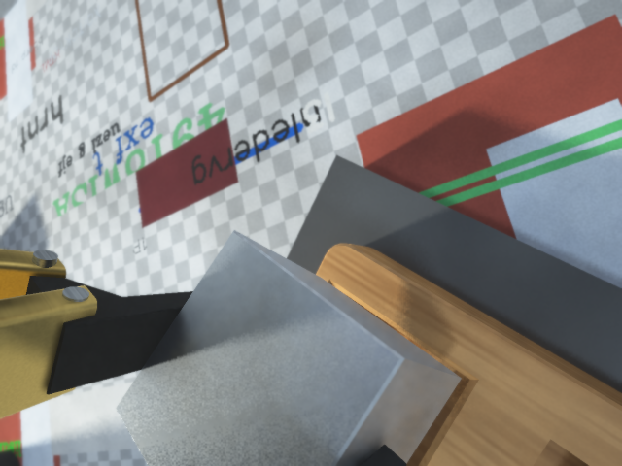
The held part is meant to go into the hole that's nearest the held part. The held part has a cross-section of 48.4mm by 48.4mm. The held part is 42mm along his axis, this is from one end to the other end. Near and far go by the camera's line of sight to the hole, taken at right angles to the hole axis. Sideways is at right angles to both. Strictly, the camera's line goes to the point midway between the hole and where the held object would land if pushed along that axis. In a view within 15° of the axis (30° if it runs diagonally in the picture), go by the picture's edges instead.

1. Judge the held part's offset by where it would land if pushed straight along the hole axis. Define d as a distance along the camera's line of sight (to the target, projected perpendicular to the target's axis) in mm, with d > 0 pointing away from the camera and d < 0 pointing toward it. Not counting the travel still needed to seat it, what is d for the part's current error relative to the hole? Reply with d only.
-4.8

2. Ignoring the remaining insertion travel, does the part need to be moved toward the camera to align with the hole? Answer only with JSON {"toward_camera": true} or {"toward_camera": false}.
{"toward_camera": false}

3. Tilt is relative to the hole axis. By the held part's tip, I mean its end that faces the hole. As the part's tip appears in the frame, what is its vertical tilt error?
Tip tilted down

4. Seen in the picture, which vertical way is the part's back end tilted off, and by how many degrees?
Up, 13°

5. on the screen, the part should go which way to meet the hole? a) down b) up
a

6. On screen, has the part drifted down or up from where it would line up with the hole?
Up

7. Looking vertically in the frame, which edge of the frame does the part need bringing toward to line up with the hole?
The bottom edge
